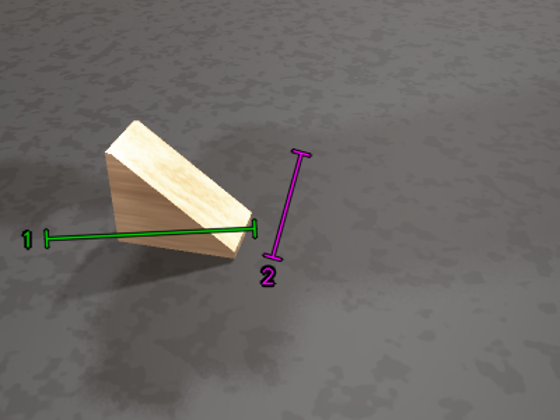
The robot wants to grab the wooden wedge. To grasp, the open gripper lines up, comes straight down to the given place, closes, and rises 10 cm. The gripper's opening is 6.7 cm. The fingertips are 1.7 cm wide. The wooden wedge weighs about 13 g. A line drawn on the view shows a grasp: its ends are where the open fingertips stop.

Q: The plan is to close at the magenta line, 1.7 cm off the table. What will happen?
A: The fingers miss it, and close on air.
